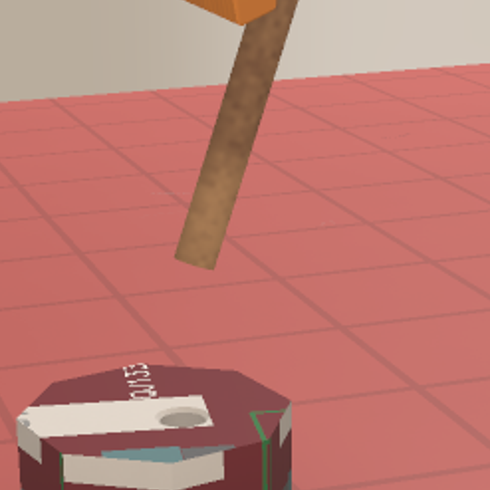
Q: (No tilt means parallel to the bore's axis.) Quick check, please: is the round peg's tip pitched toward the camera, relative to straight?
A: Yes

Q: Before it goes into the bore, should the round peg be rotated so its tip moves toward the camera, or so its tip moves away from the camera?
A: It should be rotated so its tip moves away from the camera.

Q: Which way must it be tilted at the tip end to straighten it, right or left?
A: right

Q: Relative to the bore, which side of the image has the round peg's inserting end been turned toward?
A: Left

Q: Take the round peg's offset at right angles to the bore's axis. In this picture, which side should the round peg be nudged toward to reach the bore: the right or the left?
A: It should be nudged toward the left.

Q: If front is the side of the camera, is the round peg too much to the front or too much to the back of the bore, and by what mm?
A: Too much to the back, 2.4 mm.

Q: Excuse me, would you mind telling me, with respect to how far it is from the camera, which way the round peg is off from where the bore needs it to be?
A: Too far from the camera
